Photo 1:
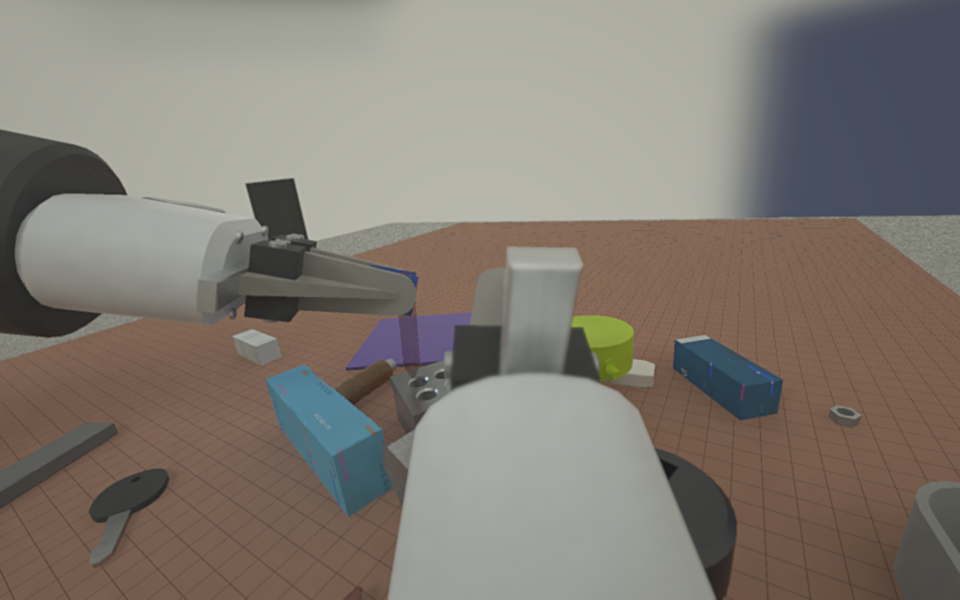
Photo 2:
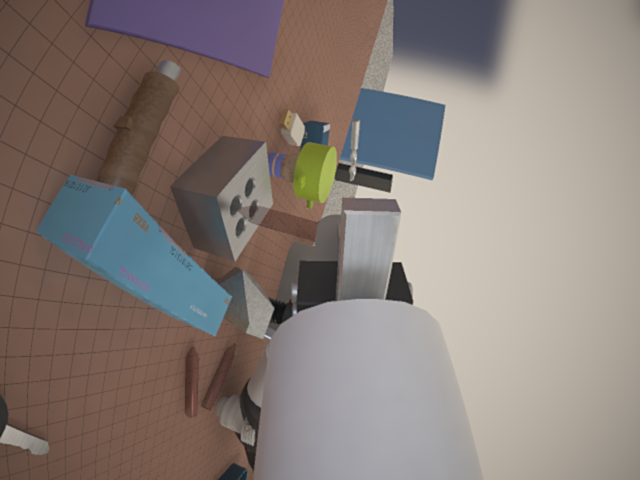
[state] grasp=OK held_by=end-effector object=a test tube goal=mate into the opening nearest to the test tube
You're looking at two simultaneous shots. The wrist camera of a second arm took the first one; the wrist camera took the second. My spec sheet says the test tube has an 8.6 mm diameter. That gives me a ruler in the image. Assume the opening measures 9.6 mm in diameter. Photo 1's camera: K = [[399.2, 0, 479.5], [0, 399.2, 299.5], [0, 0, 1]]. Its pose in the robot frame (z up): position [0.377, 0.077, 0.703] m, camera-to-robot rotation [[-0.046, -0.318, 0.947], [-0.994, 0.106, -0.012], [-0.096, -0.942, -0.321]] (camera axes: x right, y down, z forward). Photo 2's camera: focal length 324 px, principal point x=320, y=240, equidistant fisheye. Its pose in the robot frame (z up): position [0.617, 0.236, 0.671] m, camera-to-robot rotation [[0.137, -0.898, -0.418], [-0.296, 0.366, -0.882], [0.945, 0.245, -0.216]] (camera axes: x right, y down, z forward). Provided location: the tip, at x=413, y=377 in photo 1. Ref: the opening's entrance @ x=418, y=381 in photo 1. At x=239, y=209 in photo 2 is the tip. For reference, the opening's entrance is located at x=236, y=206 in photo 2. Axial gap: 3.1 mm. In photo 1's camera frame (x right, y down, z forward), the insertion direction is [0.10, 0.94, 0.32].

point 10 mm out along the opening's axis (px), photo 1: x=415, y=365
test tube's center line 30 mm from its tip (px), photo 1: x=408, y=326
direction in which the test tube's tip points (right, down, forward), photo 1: [0.01, 0.92, 0.39]
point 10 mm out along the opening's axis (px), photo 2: x=254, y=210
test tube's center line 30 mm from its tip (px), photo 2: x=300, y=227
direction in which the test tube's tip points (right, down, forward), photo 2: [-0.95, -0.28, 0.11]
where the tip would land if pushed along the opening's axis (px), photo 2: x=233, y=208
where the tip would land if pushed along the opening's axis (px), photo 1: x=413, y=382

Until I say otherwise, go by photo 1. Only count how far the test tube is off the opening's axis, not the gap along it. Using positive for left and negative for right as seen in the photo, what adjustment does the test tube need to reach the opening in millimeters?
-2.3 mm

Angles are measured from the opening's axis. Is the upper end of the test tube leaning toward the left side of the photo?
No

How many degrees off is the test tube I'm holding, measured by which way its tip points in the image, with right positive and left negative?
-4°

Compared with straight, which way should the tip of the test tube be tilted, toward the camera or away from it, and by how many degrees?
Toward the camera, 5°

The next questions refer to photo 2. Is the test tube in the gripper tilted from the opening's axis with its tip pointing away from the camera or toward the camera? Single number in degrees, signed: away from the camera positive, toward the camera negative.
-6

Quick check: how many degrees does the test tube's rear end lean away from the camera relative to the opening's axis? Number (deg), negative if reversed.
6
